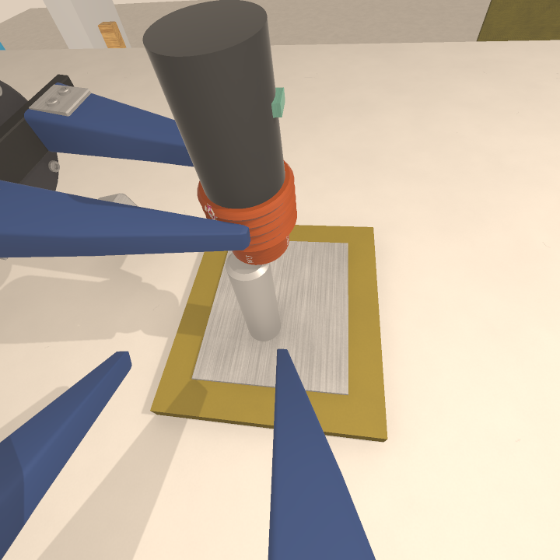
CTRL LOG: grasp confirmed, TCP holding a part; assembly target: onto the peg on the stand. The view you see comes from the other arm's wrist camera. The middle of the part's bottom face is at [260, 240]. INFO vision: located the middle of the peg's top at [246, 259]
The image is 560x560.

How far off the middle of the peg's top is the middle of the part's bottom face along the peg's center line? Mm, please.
4.1 mm
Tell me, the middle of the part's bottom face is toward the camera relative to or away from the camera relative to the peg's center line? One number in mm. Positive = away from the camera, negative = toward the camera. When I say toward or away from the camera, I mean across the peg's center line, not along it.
4.8
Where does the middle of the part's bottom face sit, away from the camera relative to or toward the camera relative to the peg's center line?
Away
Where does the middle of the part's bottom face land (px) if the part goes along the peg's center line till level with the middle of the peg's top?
[261, 247]
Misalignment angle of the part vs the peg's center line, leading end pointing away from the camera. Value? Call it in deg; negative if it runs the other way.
4
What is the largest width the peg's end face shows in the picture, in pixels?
36 px
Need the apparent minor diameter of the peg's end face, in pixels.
27 px
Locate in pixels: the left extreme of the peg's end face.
[229, 263]
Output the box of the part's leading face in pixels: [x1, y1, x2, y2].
[231, 218, 289, 265]
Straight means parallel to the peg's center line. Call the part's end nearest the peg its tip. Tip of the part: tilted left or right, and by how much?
Right by 2°
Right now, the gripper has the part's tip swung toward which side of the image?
Right
